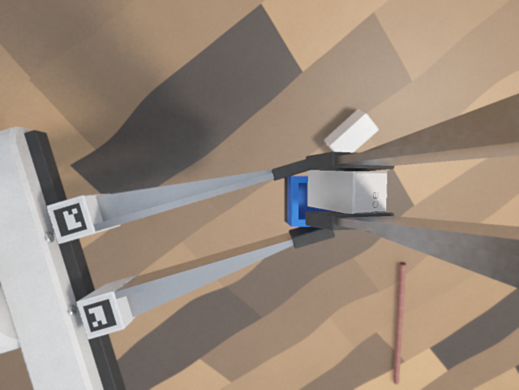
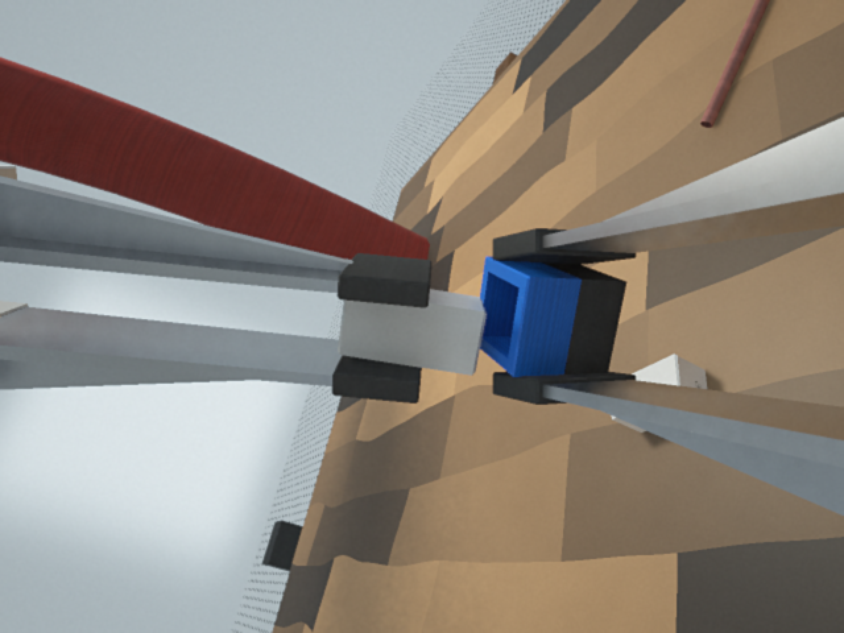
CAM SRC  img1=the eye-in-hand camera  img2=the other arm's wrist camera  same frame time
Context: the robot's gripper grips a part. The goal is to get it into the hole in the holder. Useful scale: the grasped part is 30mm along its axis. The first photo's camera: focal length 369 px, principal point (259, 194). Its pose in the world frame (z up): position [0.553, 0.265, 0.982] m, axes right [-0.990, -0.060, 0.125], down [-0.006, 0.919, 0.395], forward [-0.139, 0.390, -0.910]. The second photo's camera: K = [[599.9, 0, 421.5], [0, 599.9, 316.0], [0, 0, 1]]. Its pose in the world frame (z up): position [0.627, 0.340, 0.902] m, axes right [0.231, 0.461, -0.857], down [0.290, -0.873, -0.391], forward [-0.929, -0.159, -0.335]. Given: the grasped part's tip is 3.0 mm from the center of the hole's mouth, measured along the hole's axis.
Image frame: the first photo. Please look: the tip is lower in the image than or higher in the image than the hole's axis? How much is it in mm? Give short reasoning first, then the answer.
Tip at (322, 187), hole at (316, 201)
Gap along the axis ≈ 3.0 mm
Pushed straight in, it lands at (320, 187)
Its miss has a component of 13.4 px up in the image
Scale that way ≈ 2.35 px/mm
Offset = 13.4 / 2.35 = 5.7 mm
Final answer: 5.7 mm higher

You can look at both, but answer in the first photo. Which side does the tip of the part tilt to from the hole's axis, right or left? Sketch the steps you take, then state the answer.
Tip at (322, 187)
30 mm back along its center line: (370, 192)
If it were straight, that would be at (342, 189)
The difference has a component of 29.7 px right
At about 2.89 px/mm, that's 29.7 / 2.89 = 10.3 mm
Its tail end leans asin(10.3 / 30) = 20° that way, so its tip points left
Final answer: Left

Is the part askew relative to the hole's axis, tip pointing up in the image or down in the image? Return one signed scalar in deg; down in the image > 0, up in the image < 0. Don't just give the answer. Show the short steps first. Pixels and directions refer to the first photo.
Tip at (322, 187)
30 mm back along its center line: (370, 192)
If it were straight, that would be at (342, 189)
The difference has a component of 3.6 px down in the image
At about 2.95 px/mm, that's 3.6 / 2.95 = 1.2 mm
Its tail end leans asin(1.2 / 30) = 2° that way, so its tip points up in the image
Final answer: -2

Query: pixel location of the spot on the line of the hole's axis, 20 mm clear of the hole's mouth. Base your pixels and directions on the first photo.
(327, 203)

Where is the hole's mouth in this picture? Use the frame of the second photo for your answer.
(497, 313)

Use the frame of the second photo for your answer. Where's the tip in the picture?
(479, 335)

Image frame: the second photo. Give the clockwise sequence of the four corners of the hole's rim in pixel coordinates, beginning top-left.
(488, 271), (519, 287), (507, 358), (478, 335)

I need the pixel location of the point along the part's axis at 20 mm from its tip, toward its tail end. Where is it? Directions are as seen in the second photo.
(391, 321)

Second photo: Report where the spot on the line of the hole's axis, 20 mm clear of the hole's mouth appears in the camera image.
(412, 311)

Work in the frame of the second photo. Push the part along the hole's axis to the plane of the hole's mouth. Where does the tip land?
(490, 335)

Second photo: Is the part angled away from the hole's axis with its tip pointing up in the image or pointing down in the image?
Down

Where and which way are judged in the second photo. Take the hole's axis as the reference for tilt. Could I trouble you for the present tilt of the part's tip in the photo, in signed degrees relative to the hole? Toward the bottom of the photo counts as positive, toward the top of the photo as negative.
+8°
